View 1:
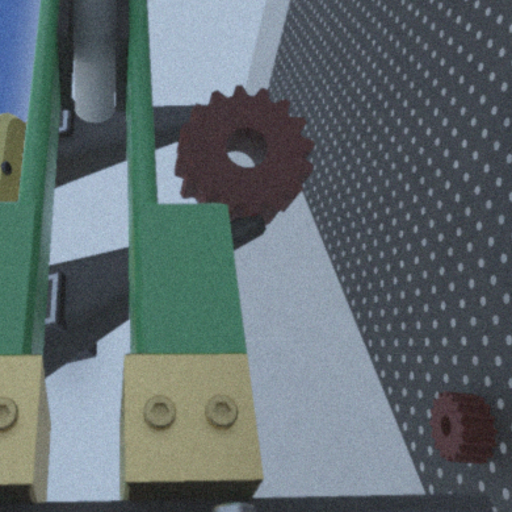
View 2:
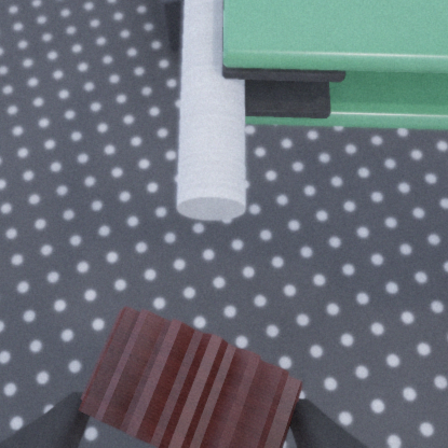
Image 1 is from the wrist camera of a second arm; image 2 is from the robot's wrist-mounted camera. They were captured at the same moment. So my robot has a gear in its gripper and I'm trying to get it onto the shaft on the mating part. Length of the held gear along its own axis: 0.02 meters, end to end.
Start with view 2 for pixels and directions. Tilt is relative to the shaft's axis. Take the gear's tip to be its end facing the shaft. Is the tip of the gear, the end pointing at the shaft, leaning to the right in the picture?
Yes

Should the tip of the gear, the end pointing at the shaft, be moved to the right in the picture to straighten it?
No

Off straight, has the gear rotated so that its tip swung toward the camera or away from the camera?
Toward the camera

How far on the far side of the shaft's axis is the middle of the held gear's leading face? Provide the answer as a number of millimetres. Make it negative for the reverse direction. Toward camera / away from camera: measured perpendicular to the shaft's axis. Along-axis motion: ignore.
43

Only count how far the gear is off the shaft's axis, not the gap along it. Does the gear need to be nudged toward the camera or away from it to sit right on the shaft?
Toward it
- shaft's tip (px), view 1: [95, 108]
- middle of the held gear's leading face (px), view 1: [246, 147]
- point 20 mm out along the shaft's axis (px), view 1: [95, 156]
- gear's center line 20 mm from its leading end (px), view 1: [236, 169]
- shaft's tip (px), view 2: [211, 209]
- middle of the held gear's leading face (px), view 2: [209, 347]
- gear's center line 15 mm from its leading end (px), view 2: [181, 422]
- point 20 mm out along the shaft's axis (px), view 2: [209, 344]
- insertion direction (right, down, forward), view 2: [0.03, -0.90, 0.44]
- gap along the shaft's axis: 14 mm
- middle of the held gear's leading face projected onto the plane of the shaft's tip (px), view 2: [210, 280]
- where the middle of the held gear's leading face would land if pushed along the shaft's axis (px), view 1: [255, 114]
